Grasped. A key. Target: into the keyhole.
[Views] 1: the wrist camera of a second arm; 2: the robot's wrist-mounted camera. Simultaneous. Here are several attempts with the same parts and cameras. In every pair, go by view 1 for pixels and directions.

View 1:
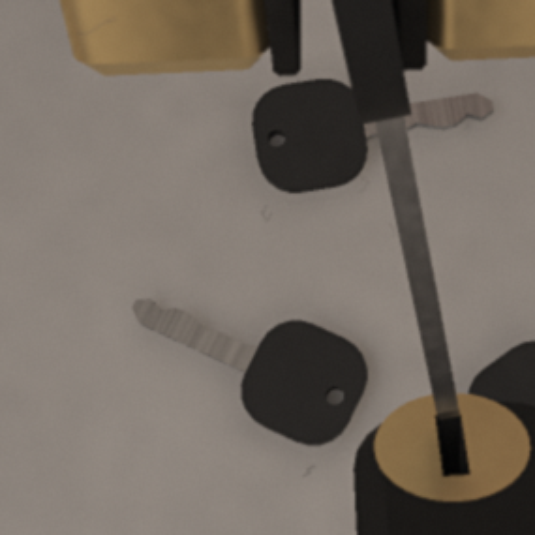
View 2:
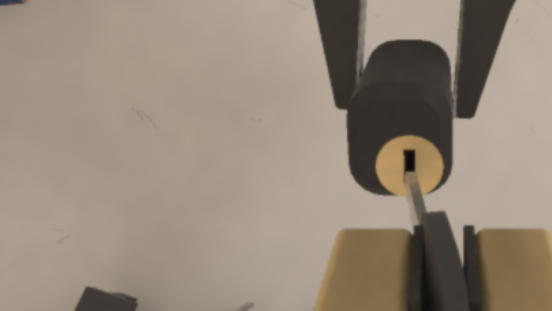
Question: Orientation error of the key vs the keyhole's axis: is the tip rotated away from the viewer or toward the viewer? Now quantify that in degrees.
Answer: 1° away
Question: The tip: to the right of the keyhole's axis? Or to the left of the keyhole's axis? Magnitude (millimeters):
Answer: 0 mm
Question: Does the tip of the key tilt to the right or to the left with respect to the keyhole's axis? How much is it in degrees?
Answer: 9° right
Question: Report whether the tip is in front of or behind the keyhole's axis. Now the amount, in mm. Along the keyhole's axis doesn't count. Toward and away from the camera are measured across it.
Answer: 2 mm behind
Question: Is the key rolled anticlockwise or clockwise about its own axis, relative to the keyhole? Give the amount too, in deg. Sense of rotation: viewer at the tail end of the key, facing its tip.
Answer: 1° anticlockwise
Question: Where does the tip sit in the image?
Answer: (448, 409)
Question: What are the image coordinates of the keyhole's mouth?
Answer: (452, 444)

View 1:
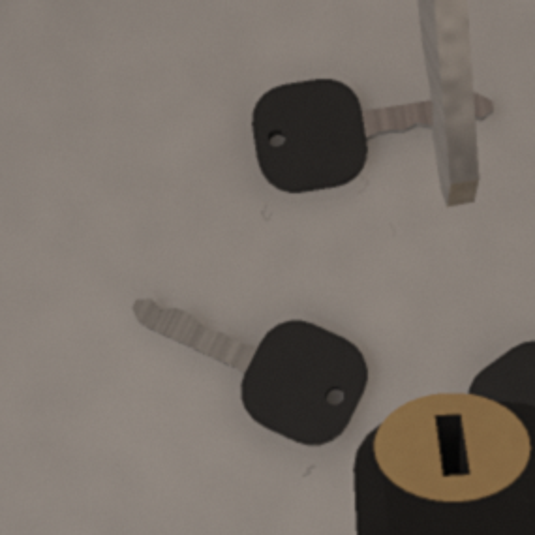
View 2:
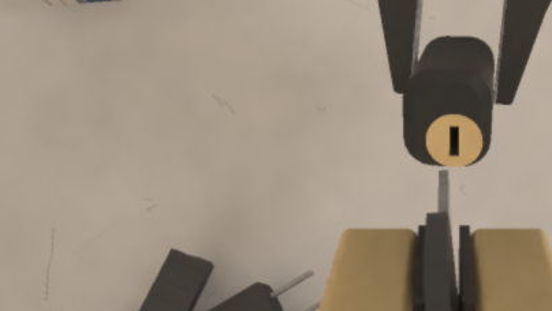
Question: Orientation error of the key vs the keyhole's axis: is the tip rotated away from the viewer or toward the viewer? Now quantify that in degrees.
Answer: 0°
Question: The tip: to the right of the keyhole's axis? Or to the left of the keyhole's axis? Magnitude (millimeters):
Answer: 0 mm
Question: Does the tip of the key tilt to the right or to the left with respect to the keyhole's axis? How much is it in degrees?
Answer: 5° right
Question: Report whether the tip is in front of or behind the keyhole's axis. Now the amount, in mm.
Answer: 2 mm in front
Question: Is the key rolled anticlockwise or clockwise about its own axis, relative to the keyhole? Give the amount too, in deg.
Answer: 6° anticlockwise
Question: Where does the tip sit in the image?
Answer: (457, 196)
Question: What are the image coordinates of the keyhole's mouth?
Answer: (452, 444)

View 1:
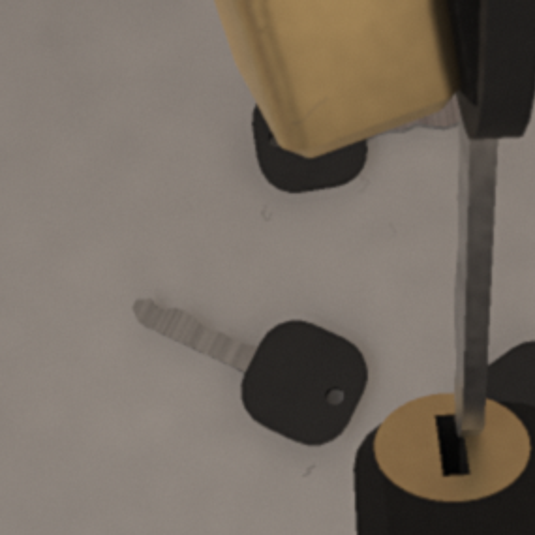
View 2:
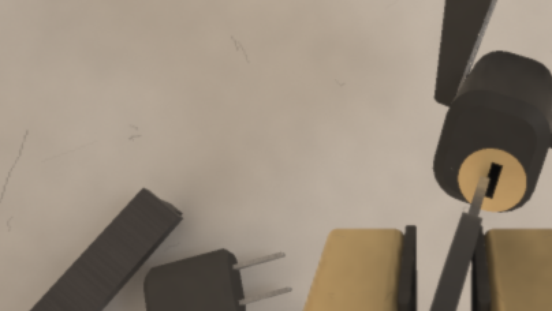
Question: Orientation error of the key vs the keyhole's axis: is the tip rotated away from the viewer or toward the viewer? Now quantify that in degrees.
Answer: 0°
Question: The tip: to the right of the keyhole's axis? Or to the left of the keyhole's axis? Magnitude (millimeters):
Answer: 1 mm right
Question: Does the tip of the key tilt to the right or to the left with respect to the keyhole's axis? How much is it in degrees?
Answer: 0°
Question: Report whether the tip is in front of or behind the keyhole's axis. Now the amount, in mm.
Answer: 2 mm behind
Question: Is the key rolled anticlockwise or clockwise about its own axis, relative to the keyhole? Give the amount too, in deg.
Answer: 0°
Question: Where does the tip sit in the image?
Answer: (467, 427)
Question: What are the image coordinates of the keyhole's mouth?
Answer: (452, 444)

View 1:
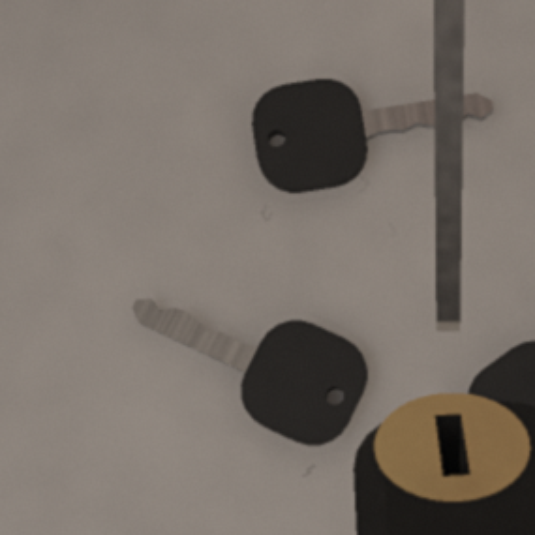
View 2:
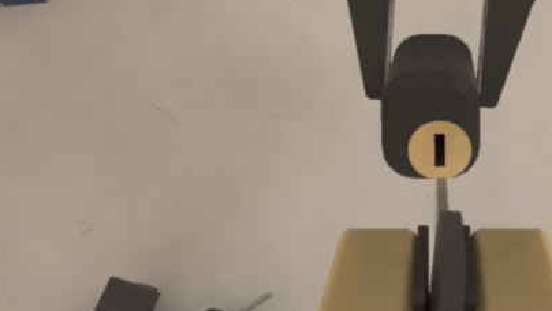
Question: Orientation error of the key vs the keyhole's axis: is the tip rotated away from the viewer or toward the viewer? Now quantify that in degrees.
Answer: 2° away
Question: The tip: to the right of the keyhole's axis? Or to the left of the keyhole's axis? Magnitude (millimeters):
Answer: 0 mm
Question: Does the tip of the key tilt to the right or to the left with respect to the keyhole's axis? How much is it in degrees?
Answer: 0°
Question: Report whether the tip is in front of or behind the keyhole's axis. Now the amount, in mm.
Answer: 4 mm behind
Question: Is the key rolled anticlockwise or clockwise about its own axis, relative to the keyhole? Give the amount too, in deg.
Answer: 6° clockwise
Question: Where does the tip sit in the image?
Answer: (448, 323)
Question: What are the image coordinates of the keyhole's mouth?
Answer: (452, 444)

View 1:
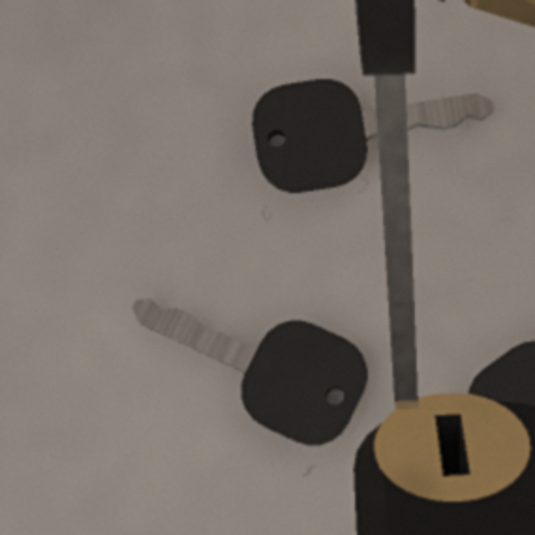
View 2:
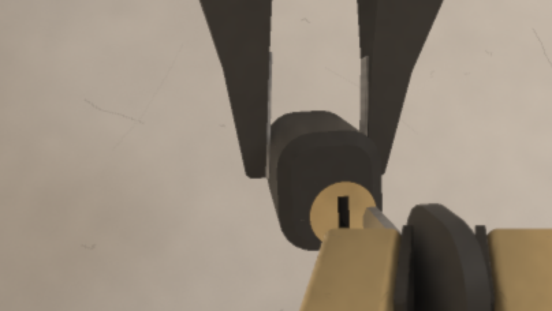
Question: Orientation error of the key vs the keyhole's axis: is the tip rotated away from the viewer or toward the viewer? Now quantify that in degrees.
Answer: 0°
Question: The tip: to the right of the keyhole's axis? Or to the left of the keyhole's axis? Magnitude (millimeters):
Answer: 4 mm left
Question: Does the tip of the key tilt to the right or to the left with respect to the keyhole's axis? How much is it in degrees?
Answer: 1° right
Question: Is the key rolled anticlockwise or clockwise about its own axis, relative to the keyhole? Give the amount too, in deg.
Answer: 2° clockwise
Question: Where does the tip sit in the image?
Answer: (406, 400)
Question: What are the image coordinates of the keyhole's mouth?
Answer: (452, 444)

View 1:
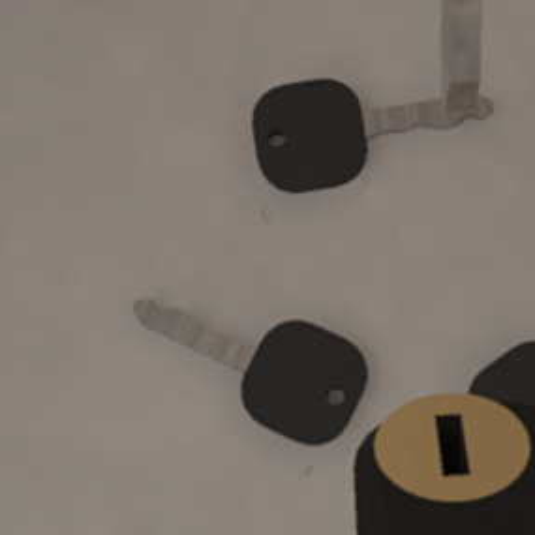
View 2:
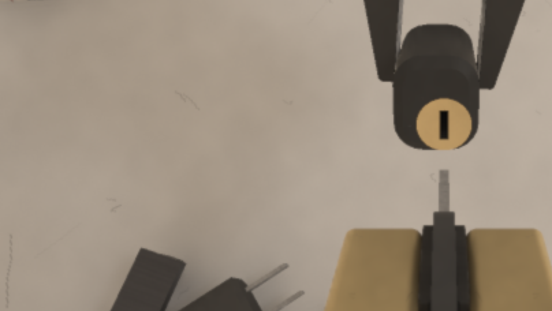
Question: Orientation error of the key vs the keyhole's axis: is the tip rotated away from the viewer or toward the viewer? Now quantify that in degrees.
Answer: 0°
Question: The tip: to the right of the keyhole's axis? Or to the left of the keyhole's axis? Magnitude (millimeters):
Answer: 0 mm
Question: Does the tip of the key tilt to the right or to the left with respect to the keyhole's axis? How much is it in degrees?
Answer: 0°
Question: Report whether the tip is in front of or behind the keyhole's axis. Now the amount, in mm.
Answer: 0 mm
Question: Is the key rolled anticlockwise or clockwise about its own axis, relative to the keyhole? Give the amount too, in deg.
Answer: 0°
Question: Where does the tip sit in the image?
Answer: (457, 102)
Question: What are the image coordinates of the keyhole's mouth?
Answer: (452, 444)
